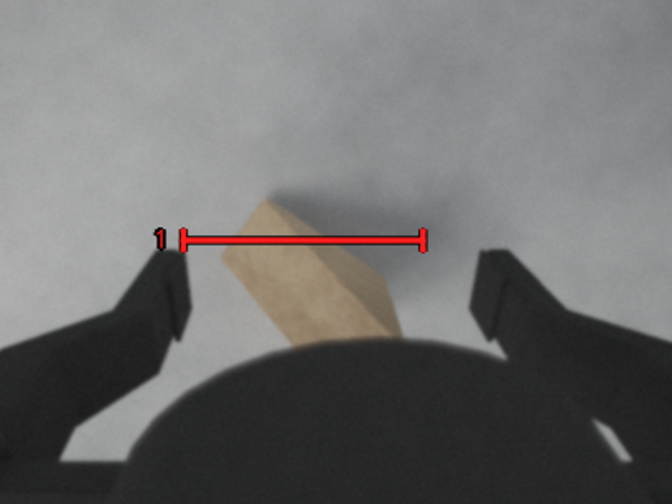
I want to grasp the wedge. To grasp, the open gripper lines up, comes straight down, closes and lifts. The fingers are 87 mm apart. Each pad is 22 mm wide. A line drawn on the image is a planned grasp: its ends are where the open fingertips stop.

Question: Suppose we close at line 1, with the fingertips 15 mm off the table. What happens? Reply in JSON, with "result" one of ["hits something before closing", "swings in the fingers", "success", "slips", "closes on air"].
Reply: {"result": "slips"}
